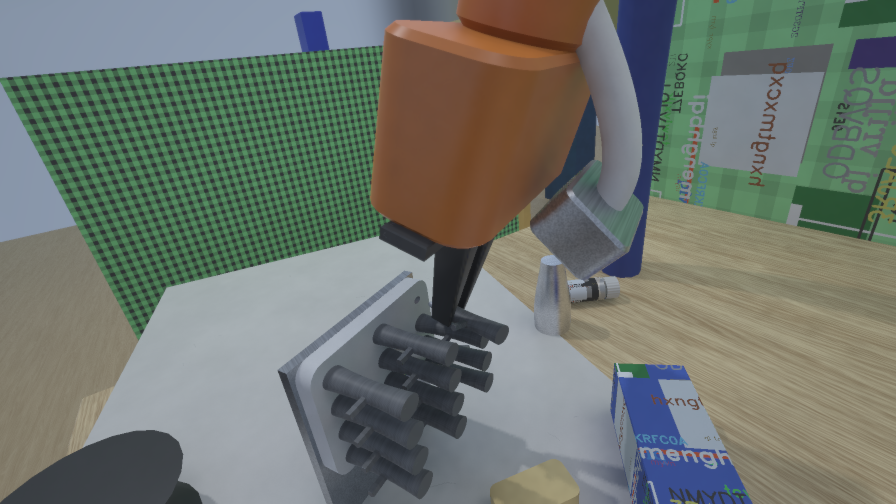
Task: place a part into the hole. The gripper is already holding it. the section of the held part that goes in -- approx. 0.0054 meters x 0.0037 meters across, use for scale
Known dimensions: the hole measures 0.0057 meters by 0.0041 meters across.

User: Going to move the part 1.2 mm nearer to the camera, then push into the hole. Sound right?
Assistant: No. Tilt the part's rear end 9 degrees toward the top of the picture and 7 degrees further from the camera, pivoting on its leading end. Twist it 17 degrees anticlockwise, as seen from its rear end. Then make that move, and slide it straight in.

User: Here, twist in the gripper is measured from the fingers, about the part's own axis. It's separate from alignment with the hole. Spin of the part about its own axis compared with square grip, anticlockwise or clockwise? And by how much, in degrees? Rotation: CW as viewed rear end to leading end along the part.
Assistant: Unclear from this view: somewhere between 52 degrees clockwise and 3 degrees clockwise. A closer look or another angle would help.

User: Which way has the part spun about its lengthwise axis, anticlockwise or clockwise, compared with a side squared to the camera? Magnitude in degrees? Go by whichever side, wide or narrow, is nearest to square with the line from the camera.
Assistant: Can't tell exactly from this view: probably between 2 degrees clockwise and 47 degrees anticlockwise. A closer look or another angle would help.

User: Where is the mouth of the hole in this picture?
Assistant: (417, 299)

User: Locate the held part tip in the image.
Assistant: (430, 303)

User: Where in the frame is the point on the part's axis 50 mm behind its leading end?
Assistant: (500, 334)

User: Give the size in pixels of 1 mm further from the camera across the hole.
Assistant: 0.9

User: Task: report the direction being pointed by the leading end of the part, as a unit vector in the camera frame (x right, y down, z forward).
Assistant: [-0.76, -0.24, 0.61]

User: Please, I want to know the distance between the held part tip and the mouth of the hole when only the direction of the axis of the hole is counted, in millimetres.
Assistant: 8.5 mm

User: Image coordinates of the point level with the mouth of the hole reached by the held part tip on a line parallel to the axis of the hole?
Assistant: (418, 300)

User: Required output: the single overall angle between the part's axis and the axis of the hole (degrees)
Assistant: 11 degrees
